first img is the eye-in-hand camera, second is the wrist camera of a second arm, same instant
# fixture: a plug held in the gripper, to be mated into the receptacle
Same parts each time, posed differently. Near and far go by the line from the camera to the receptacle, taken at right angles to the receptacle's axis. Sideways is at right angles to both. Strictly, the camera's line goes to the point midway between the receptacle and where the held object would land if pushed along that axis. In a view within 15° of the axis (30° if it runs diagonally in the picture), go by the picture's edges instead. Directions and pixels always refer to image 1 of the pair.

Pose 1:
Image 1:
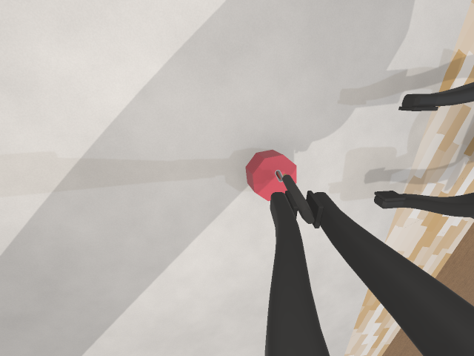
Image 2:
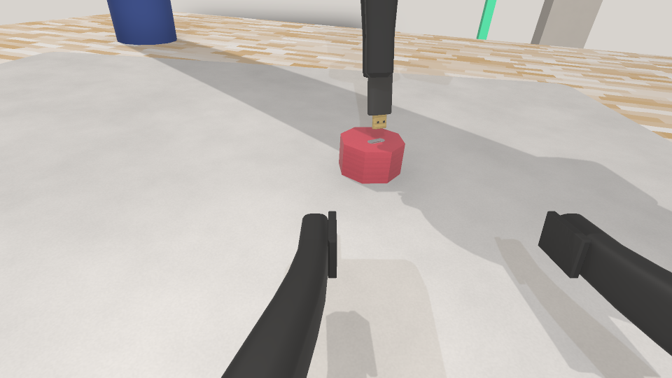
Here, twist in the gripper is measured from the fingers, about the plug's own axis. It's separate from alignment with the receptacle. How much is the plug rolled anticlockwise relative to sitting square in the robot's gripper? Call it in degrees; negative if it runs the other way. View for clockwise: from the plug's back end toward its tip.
30
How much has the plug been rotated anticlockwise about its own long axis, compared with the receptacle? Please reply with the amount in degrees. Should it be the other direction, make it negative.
1
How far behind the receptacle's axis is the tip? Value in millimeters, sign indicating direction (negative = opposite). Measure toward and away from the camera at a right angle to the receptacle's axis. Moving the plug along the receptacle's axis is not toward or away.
0.8
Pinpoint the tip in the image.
(286, 178)
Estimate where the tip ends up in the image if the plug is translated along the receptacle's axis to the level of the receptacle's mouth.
(281, 175)
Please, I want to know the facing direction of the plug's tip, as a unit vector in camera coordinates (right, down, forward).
[0.00, -0.41, 0.91]
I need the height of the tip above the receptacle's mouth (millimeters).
7.7

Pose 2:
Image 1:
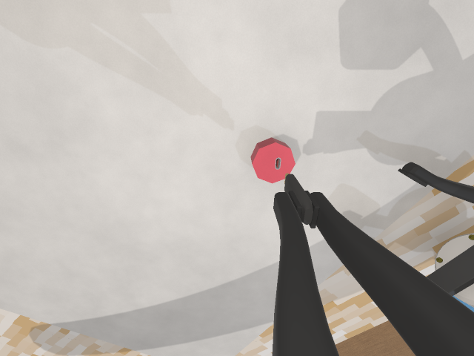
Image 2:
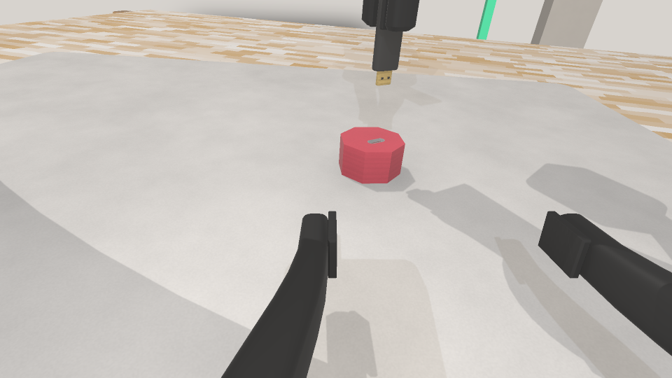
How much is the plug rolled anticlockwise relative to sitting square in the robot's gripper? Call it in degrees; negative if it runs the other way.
0
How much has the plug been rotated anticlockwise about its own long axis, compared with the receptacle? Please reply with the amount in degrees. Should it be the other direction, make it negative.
0
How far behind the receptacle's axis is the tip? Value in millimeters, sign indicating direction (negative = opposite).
0.0
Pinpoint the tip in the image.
(286, 178)
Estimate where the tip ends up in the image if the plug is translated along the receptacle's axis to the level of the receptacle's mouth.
(278, 163)
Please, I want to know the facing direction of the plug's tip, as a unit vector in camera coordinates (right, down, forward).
[0.00, -0.41, 0.91]
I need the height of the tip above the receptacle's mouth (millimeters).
29.4

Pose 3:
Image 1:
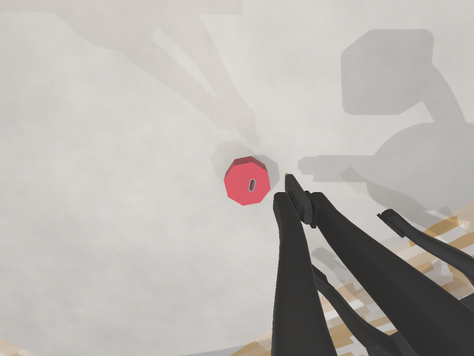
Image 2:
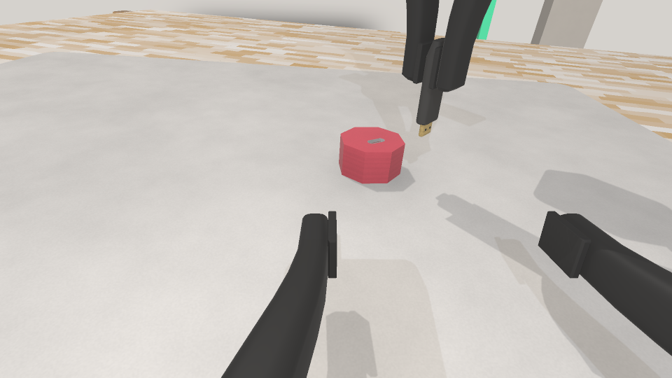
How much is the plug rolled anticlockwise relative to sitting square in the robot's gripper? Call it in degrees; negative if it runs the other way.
5
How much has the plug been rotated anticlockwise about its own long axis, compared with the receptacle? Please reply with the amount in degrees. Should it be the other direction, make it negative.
16
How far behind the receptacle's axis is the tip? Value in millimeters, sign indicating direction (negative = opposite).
-0.6
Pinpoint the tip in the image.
(286, 178)
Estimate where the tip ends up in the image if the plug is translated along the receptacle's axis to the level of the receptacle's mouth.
(283, 173)
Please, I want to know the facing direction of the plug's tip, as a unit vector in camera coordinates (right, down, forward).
[0.00, -0.41, 0.91]
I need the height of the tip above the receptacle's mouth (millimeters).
9.9

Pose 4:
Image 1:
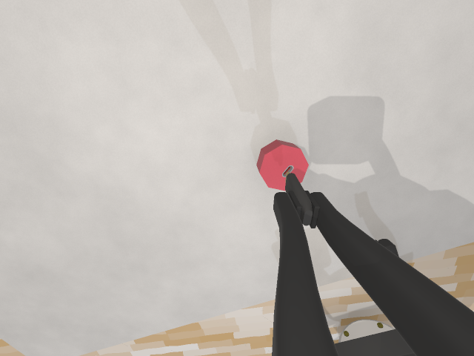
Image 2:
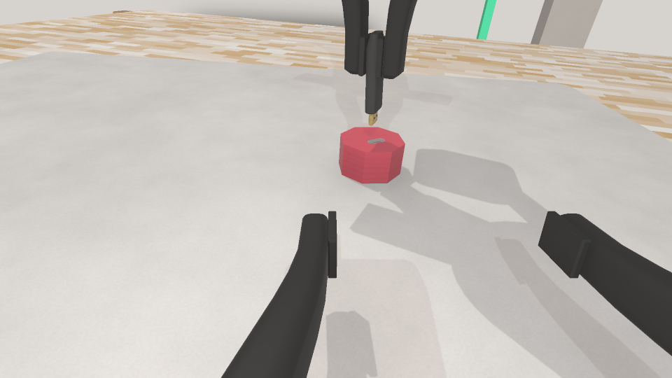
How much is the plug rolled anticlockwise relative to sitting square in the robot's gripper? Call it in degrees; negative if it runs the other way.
0
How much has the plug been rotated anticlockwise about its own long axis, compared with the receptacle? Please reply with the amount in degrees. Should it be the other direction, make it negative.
36
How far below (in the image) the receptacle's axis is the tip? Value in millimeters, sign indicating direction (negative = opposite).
0.6
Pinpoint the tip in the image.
(287, 177)
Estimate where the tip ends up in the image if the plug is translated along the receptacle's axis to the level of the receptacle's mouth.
(283, 172)
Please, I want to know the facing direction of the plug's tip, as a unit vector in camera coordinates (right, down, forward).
[0.02, -0.44, 0.90]
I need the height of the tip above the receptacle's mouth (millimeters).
9.9

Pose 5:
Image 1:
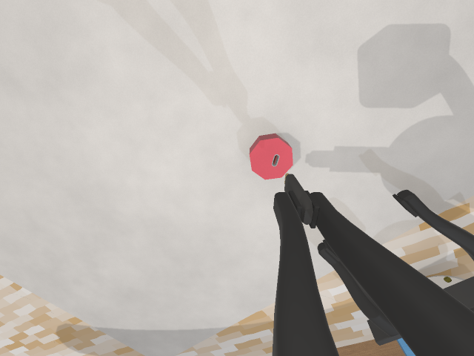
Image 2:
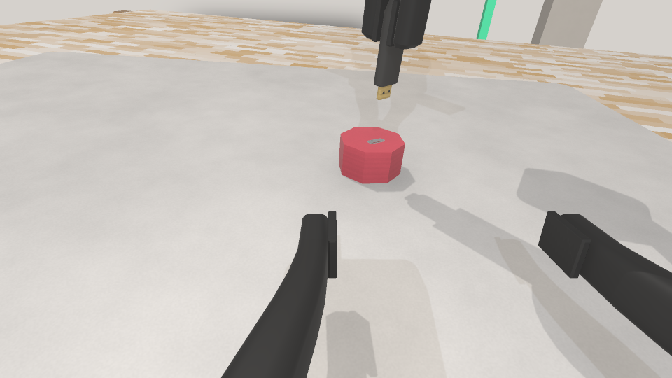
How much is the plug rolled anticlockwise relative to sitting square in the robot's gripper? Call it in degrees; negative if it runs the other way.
0
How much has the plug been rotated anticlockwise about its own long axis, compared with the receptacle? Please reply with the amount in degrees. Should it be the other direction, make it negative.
13
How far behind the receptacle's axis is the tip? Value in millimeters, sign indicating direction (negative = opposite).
6.0
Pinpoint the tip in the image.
(286, 178)
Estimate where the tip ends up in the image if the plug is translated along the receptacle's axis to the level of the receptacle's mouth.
(281, 166)
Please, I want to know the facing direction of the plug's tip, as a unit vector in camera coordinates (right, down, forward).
[0.00, -0.41, 0.91]
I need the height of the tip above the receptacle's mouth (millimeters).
24.8

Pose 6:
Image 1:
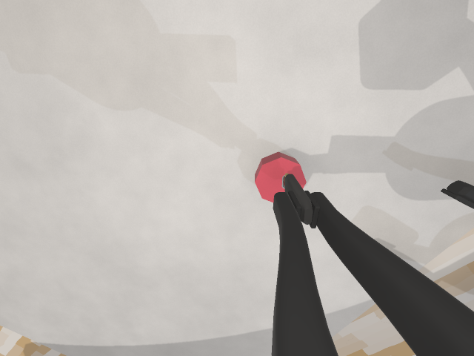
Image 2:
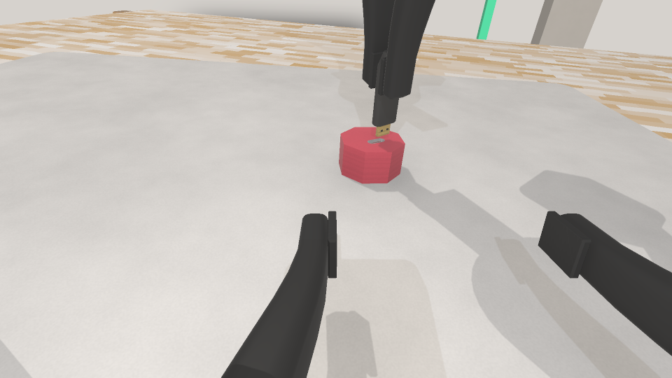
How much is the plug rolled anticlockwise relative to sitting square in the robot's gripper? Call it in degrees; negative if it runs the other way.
3
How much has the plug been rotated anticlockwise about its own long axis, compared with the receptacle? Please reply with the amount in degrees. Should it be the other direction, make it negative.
1
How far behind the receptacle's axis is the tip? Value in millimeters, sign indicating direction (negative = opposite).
-3.1
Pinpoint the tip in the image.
(286, 178)
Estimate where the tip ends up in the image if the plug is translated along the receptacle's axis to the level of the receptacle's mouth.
(285, 177)
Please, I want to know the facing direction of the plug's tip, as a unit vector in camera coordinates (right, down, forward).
[0.00, -0.41, 0.91]
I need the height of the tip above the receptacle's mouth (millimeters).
3.2
